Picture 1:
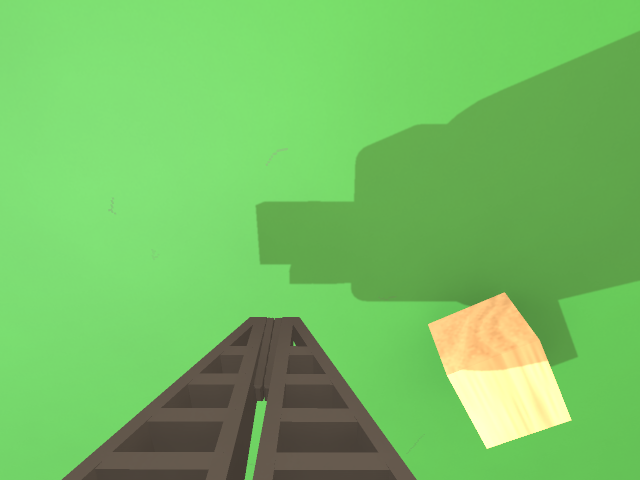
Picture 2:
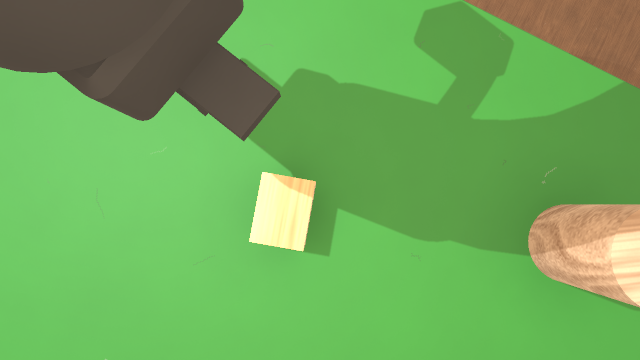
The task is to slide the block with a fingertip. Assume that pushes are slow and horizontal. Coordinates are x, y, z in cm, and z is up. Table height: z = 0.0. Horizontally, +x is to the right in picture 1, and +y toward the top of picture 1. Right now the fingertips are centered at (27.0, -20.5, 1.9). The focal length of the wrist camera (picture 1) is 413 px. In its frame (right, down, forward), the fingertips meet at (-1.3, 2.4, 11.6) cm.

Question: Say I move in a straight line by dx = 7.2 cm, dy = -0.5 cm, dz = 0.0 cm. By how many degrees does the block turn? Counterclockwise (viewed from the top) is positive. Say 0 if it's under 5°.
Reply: -23

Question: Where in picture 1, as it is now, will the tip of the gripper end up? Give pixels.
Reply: (527, 338)

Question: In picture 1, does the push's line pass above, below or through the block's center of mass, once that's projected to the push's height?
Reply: Above it
